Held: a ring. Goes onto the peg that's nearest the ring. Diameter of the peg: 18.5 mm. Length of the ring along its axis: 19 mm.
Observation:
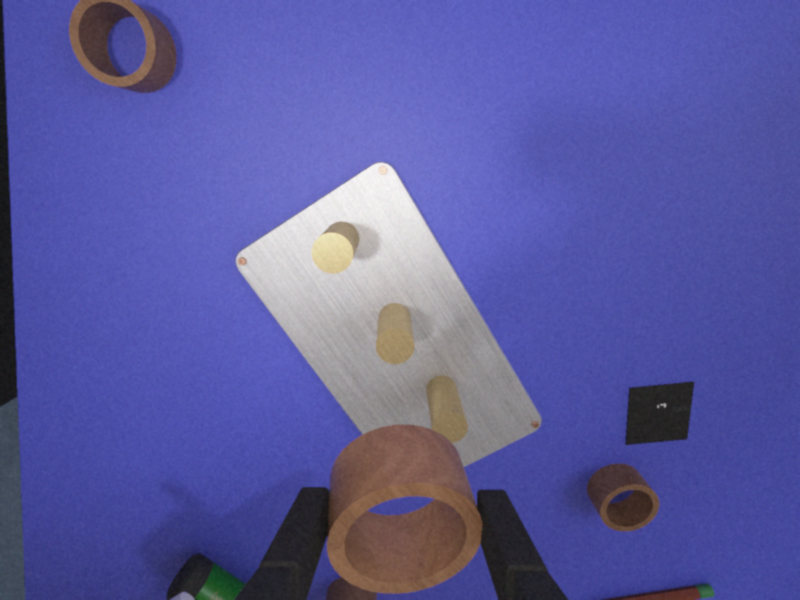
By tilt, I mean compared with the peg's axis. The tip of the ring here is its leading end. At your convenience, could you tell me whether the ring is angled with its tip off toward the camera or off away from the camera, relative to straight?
Toward
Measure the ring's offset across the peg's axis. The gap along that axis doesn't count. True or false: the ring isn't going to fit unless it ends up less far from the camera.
False
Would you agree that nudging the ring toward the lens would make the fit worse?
Yes
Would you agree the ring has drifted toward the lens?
Yes
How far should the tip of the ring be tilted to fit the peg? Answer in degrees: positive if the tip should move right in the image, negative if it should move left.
+6°
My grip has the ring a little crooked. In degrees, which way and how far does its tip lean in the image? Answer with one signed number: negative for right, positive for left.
6°
